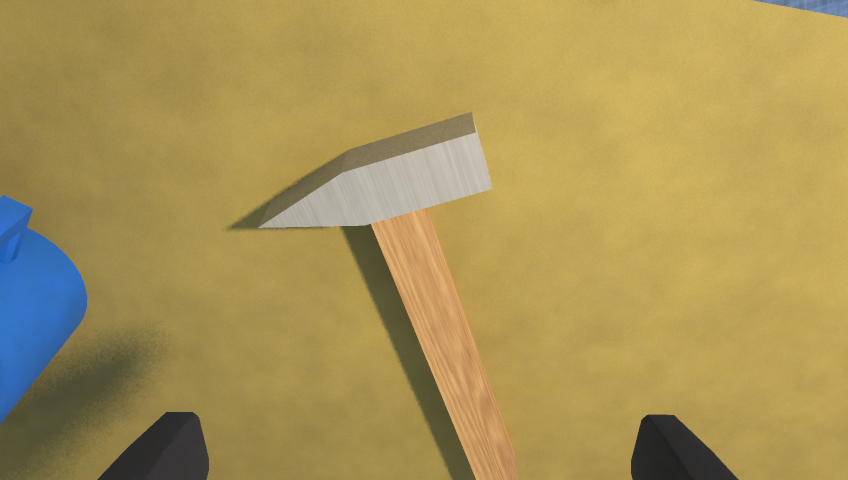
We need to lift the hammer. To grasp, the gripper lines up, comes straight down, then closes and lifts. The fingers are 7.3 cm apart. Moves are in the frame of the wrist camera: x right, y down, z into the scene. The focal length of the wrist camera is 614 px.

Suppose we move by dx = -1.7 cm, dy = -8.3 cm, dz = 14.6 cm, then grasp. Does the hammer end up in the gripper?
No.
